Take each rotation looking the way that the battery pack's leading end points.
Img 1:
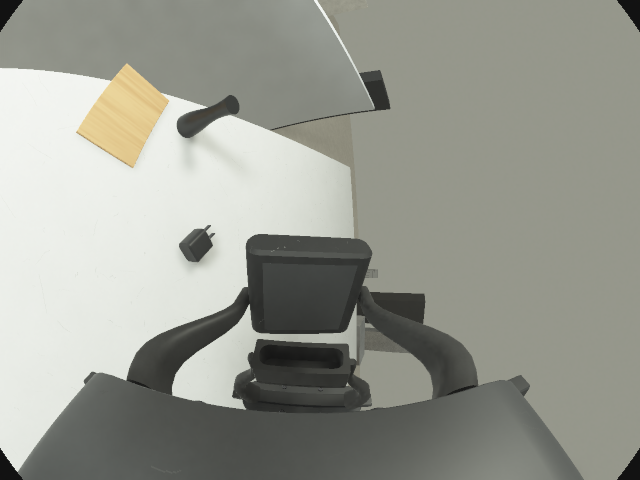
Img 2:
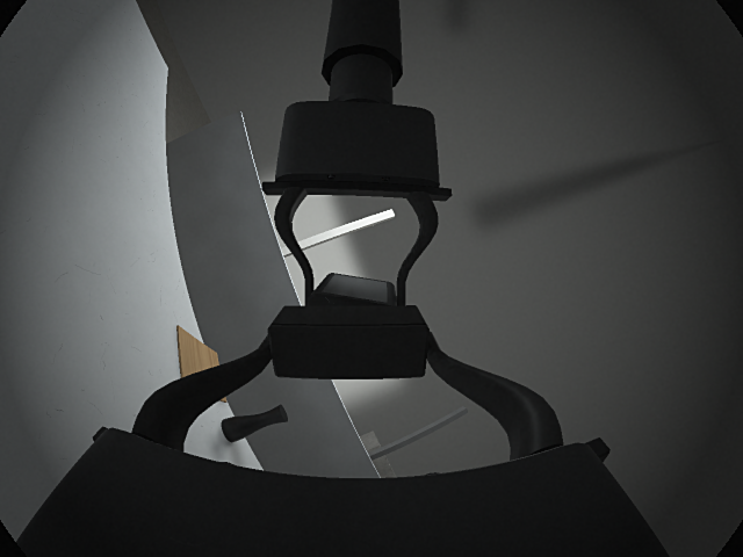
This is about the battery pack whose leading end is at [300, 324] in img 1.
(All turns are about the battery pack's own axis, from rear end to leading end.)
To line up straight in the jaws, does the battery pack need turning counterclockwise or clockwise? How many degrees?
Clockwise, 6.2 deg
